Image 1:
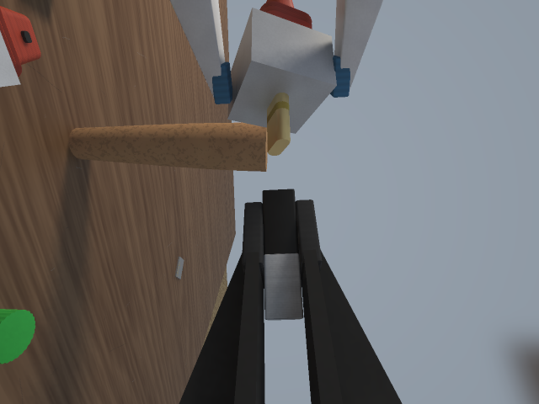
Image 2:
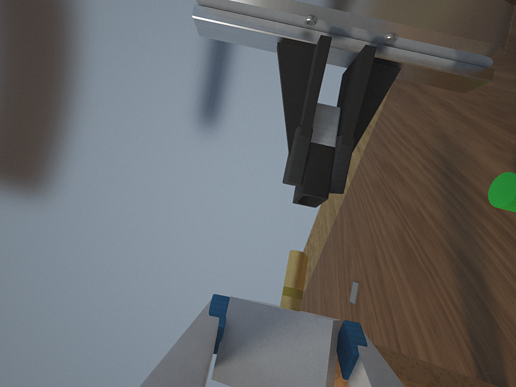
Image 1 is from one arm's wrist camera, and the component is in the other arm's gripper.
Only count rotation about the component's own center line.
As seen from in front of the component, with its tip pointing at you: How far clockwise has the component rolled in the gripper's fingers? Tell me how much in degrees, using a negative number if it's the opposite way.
+23.8
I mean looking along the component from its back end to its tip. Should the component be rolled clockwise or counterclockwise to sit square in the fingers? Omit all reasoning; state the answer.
Clockwise
